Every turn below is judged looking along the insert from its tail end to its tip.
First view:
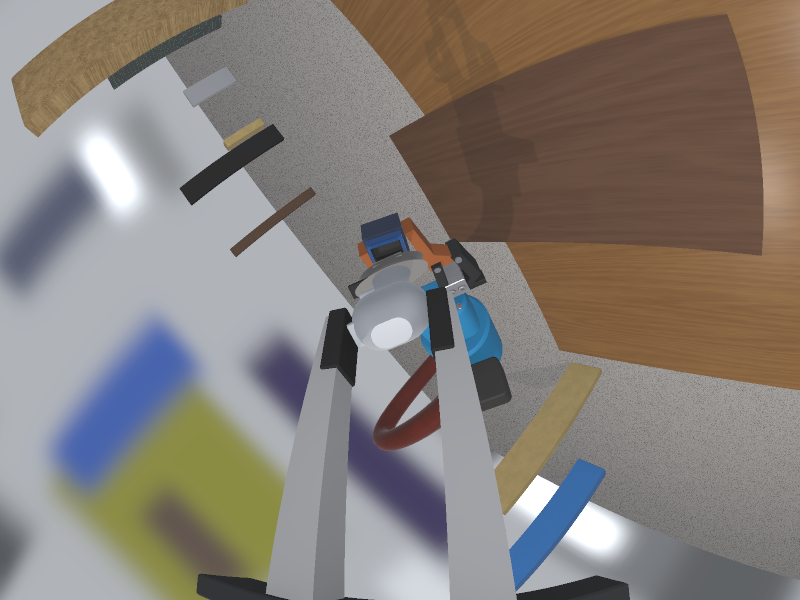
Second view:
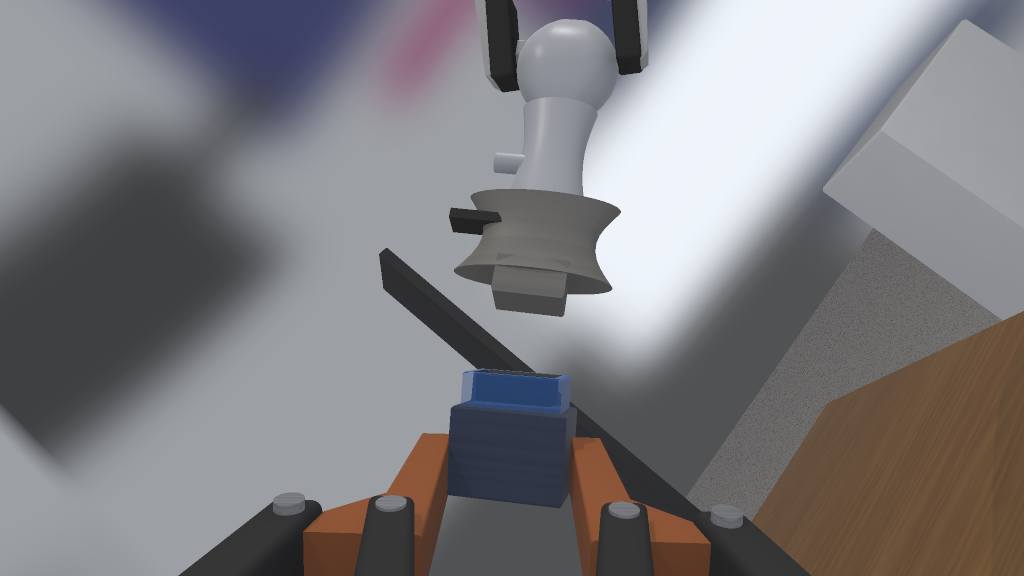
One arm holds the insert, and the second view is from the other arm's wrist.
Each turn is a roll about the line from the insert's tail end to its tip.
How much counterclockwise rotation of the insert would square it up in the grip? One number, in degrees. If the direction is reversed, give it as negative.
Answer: -9
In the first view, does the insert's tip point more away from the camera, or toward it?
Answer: Away
